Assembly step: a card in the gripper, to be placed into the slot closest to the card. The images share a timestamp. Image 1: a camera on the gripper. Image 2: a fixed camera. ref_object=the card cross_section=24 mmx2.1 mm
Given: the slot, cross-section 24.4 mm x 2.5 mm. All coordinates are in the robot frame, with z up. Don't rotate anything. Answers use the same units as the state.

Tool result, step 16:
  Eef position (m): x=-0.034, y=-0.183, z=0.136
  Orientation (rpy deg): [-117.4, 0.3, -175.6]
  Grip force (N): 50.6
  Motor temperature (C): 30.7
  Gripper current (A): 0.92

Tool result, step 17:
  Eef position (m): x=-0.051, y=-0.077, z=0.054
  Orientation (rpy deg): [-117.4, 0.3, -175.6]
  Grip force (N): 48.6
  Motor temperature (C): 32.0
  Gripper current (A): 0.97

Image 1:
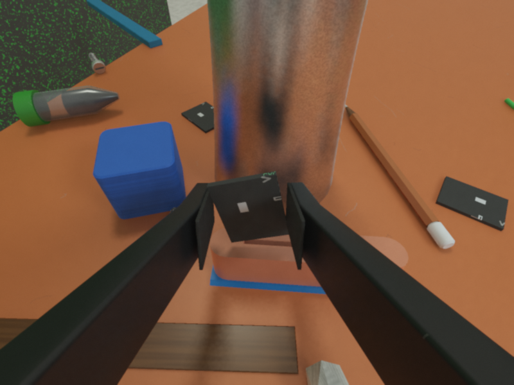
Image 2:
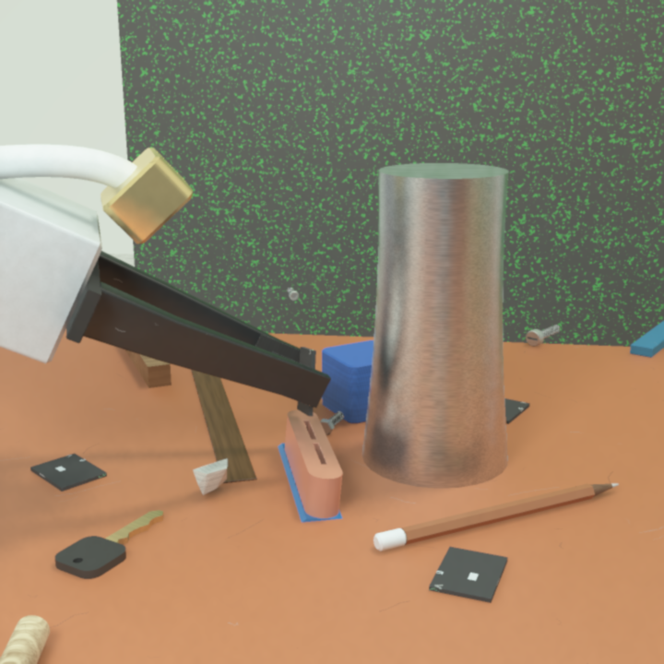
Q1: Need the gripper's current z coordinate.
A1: 0.054

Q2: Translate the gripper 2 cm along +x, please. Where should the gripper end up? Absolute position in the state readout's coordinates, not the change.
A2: x=-0.031, y=-0.077, z=0.054
